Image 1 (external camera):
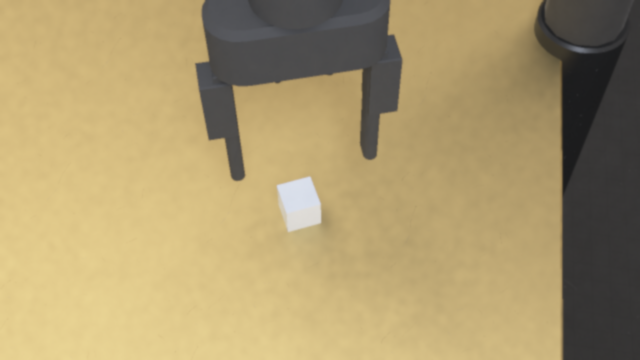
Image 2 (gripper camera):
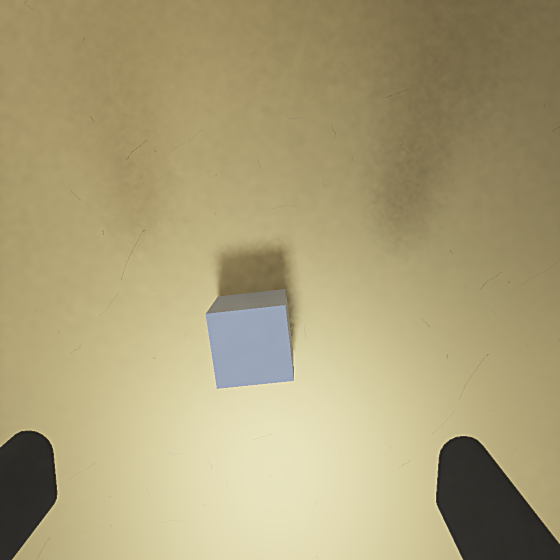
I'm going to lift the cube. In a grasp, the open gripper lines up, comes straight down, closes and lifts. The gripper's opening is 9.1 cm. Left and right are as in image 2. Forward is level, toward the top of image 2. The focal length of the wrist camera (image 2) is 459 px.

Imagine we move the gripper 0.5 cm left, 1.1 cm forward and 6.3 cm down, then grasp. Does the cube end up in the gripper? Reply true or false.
false

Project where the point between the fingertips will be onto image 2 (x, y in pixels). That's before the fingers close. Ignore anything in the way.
[246, 344]
